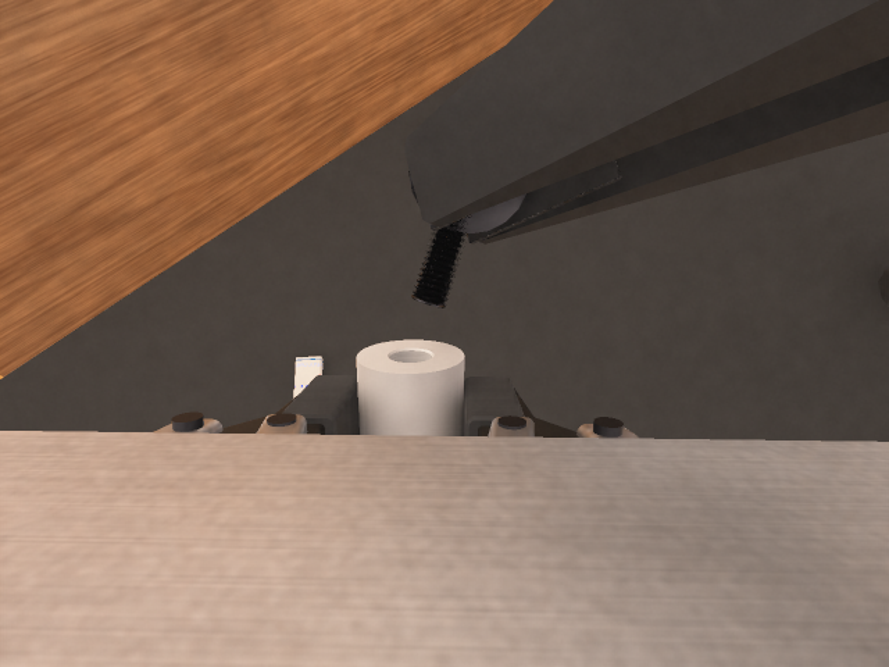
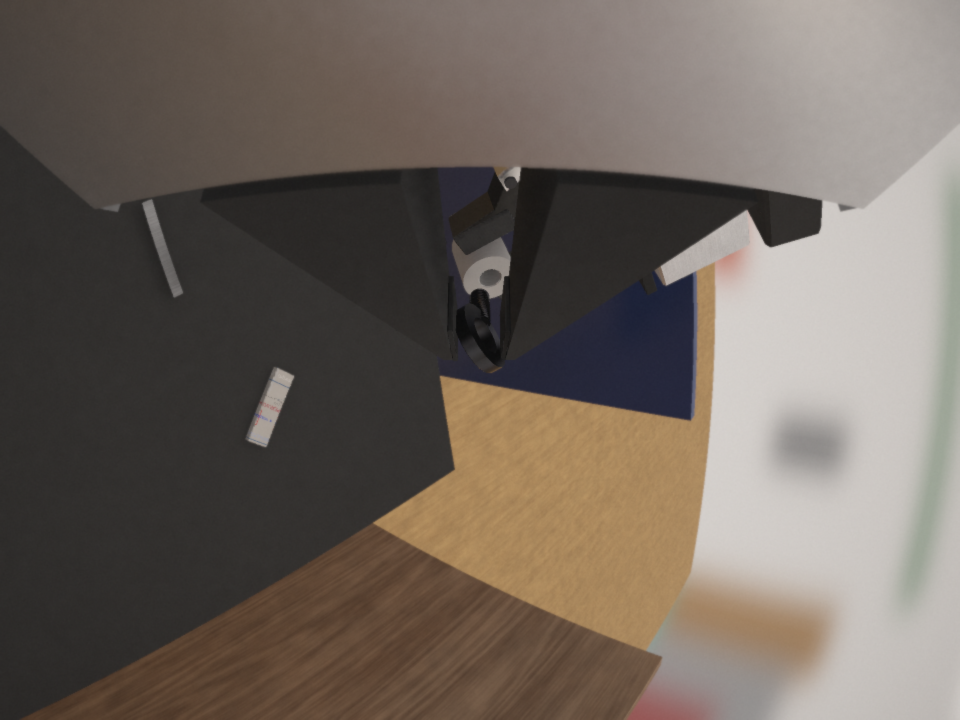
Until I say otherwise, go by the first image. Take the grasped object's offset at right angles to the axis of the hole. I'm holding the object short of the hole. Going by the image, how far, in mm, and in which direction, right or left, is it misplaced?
4 mm, right

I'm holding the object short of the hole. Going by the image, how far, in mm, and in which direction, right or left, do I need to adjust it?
4 mm, left

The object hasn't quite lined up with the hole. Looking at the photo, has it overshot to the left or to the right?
It has overshot to the right.

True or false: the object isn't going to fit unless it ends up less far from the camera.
True

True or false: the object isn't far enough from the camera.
False

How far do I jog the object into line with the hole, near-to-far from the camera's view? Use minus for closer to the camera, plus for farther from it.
-6 mm

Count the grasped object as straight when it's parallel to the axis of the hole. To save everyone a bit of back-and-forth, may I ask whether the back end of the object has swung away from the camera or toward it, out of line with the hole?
Away

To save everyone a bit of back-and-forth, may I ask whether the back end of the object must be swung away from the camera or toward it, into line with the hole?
Toward

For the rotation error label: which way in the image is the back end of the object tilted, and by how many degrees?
Right, 18°
